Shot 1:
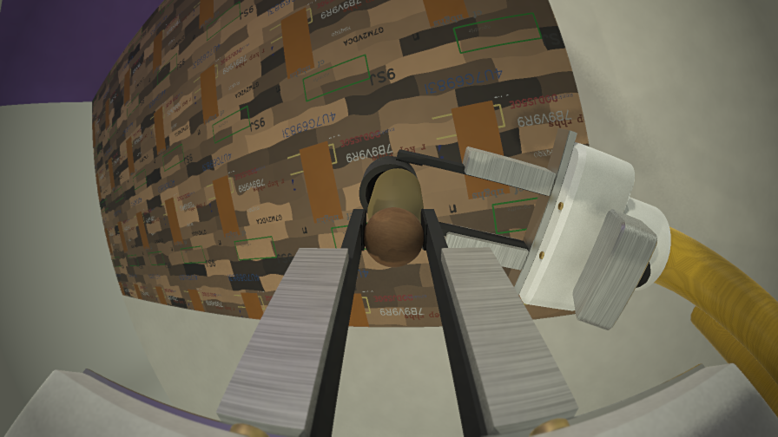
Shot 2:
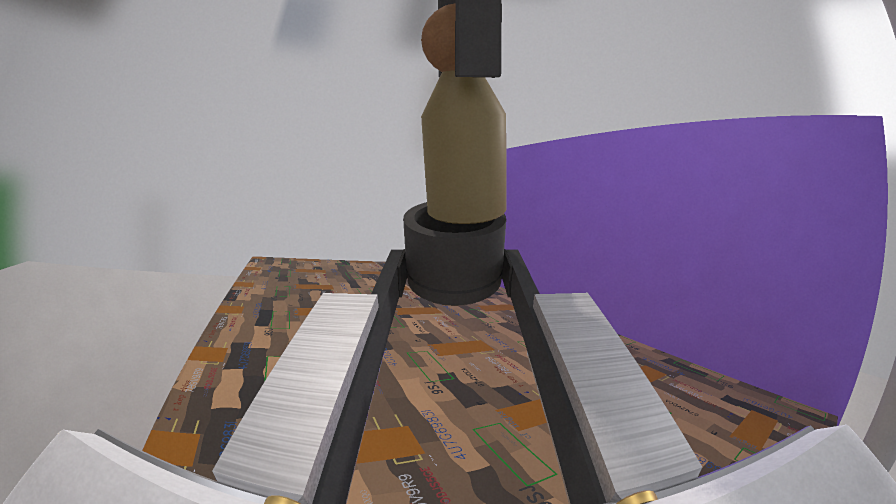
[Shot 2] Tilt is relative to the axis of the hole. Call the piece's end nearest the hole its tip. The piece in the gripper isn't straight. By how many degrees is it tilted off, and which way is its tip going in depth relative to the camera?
2°, tip toward the camera
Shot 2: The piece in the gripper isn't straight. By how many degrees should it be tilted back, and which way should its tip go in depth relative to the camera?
2°, tip away from the camera
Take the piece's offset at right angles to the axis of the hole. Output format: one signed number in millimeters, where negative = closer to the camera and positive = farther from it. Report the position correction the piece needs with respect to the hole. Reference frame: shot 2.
3.4
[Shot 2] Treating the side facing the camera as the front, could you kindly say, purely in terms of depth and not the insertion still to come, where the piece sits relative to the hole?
In front of it
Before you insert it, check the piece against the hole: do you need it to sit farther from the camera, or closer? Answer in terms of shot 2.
Farther
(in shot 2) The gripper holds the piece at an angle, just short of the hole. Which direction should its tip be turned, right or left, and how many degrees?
Left, 3 degrees
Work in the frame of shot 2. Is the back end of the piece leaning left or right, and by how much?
Left, 3°
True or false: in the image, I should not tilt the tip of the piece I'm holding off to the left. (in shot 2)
False
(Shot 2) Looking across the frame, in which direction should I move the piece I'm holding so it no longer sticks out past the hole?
To the left.
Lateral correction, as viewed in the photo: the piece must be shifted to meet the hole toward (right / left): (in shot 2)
Left
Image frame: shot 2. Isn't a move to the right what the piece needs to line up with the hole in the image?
No
